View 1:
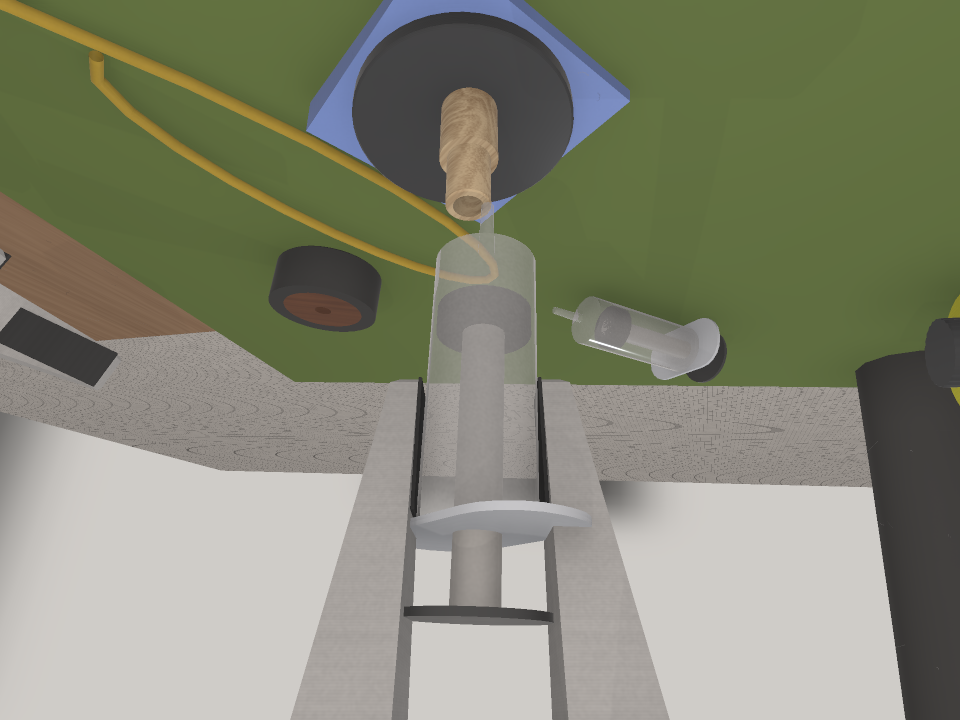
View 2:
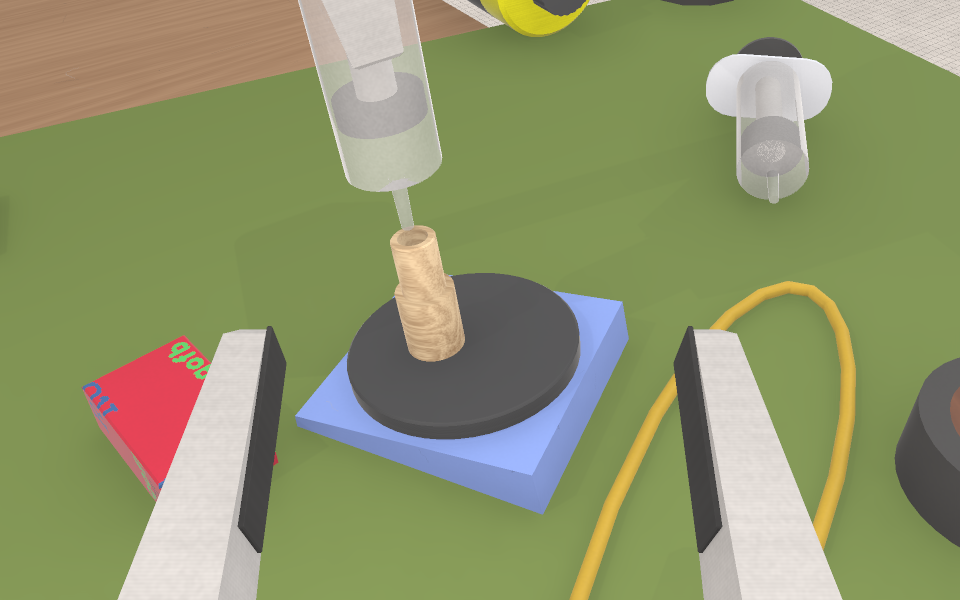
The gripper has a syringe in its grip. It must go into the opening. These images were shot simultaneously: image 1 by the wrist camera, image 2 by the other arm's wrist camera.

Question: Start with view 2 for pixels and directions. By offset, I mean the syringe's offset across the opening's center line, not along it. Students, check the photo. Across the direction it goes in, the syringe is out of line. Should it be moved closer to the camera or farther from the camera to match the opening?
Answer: Closer

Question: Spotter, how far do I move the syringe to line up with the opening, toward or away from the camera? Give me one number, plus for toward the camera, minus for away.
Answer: +4.9 mm

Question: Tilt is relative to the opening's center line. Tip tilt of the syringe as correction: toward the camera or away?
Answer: As correction, the tip should be tilted 2° toward the camera.

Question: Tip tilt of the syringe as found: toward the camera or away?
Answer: As found, the tip is tilted 2° away from the camera.
